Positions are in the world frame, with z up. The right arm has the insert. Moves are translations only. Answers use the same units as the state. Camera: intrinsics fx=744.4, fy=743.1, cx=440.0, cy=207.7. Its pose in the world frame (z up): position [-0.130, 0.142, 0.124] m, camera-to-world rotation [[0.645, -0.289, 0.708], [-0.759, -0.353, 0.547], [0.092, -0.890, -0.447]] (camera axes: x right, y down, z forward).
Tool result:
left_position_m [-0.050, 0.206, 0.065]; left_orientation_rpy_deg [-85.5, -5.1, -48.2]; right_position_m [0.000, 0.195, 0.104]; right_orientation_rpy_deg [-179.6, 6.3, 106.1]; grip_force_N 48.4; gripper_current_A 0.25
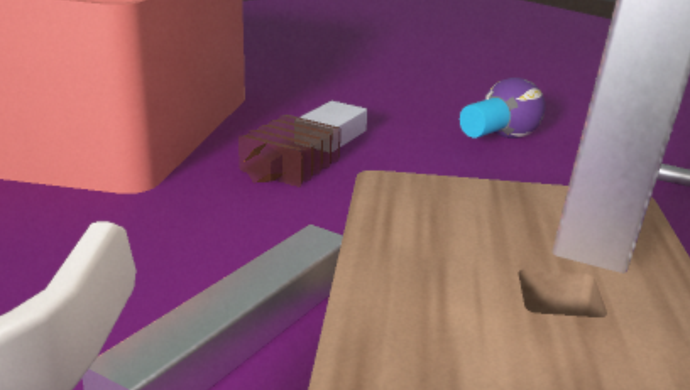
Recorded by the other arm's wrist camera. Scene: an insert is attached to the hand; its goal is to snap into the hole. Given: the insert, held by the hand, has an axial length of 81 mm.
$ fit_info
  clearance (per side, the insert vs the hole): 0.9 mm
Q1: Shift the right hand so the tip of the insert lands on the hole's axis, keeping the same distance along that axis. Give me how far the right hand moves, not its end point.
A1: [-0.003, 0.003, 0.000]

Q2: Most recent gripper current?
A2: 0.25 A

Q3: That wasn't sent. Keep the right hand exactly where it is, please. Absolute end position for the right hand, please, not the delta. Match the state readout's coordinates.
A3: [0.000, 0.195, 0.104]
